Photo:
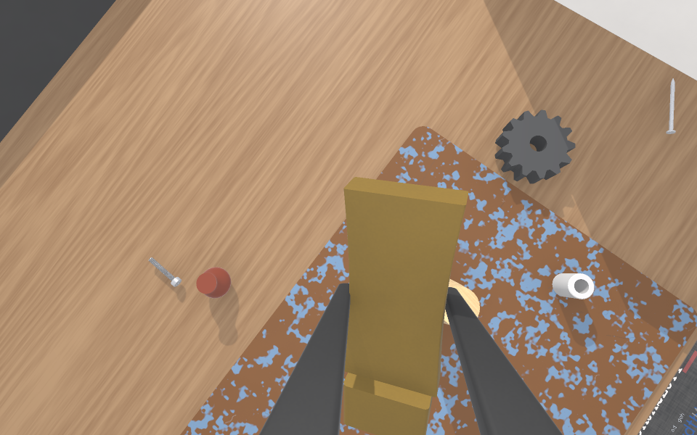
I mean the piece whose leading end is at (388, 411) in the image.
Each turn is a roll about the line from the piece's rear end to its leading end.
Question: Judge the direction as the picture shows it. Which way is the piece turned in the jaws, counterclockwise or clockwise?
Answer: Clockwise

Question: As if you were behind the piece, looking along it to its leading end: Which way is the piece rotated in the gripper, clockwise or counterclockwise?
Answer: Clockwise

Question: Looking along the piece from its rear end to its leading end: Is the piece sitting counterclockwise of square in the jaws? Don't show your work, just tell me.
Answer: No

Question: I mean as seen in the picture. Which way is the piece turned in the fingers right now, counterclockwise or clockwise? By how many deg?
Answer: 16° clockwise
